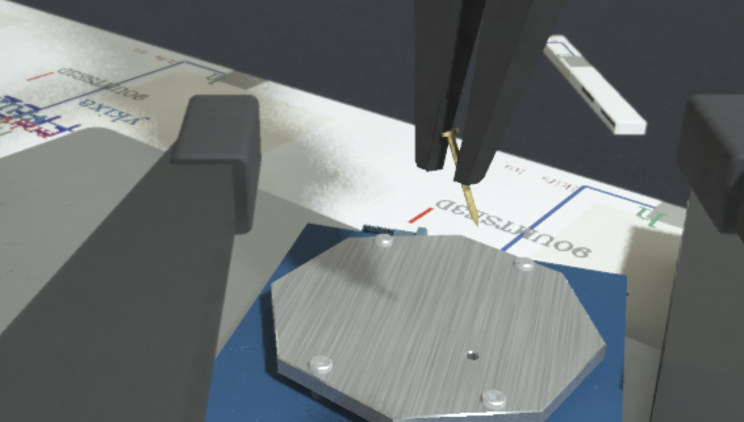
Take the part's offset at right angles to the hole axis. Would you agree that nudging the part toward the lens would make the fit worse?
Yes
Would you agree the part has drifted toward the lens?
Yes
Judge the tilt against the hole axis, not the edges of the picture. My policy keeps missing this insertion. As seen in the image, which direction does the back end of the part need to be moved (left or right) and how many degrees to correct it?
Right, 22 degrees
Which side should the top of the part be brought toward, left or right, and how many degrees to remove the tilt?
Right, 22°
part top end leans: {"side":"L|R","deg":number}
{"side":"L","deg":22}
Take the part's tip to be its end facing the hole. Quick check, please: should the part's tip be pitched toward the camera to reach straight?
No
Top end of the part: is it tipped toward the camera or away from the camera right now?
away
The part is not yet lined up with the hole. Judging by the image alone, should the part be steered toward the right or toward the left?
Toward the right
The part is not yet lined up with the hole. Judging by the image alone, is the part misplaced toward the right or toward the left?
Toward the left
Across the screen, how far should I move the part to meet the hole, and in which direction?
2 mm to the right
